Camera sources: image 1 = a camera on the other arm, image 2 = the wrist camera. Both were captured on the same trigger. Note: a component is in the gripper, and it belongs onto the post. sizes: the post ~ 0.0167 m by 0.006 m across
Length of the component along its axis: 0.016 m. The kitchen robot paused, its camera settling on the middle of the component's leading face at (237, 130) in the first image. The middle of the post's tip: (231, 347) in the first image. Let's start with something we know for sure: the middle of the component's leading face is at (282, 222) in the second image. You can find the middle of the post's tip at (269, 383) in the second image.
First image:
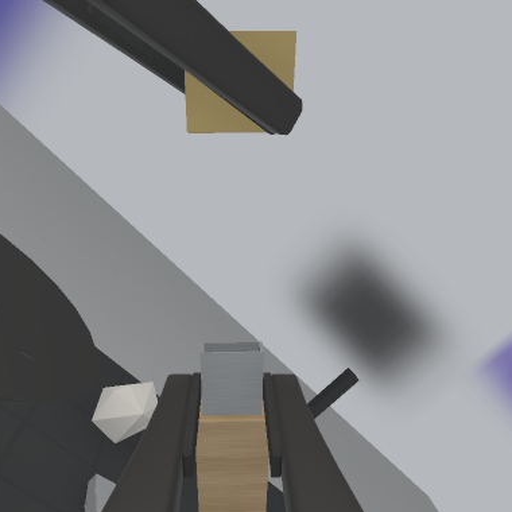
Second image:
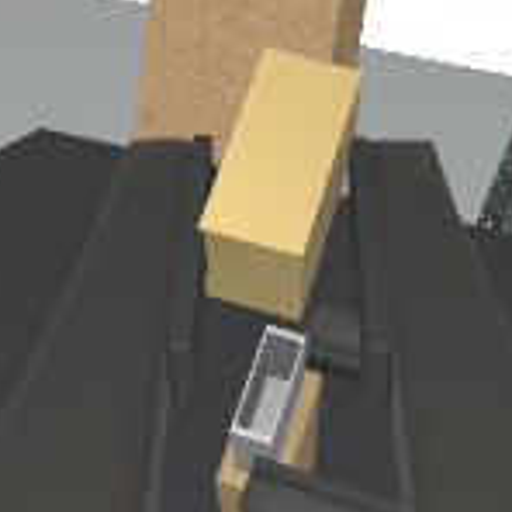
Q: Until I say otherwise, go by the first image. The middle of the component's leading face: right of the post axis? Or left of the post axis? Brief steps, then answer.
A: Leading end at (237, 130), post at (231, 347)
Gap along the axis ≈ 50.6 mm
Pushed straight on, it lands at (236, 349)
Its miss has a component of 4.8 px right
Scale that way ≈ 3.79 px/mm
Offset = 4.8 / 3.79 = 1.3 mm
Answer: Right
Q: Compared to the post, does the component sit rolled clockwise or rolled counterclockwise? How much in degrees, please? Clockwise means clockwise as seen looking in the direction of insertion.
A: Counterclockwise, 1°
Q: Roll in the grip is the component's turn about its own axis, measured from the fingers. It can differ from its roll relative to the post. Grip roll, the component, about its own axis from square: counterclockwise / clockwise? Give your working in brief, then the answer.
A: Across its leading end, its midline runs from (187, 131) to (287, 130)
Square in the fingers, that would run from (189, 132) to (283, 129)
So it's rolled about 17° clockwise
Answer: Clockwise
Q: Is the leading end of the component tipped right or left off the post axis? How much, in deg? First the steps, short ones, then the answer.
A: Leading end at (237, 130)
10 mm back along its center line: (237, 72)
If it were straight, that would be at (237, 72)
The difference has a component of 0.0 px right
At about 5.09 px/mm, that's 0.0 / 5.09 = 0.0 mm
Its back end leans asin(0.0 / 10) = 0° that way
Answer: 0°
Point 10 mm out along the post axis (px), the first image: (231, 311)
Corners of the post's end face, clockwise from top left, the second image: (267, 324), (306, 336), (270, 444), (229, 431)
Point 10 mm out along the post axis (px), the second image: (268, 359)
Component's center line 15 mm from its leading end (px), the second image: (282, 153)
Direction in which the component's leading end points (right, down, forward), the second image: [0.00, 0.43, 0.90]
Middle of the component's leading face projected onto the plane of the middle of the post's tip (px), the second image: (281, 378)
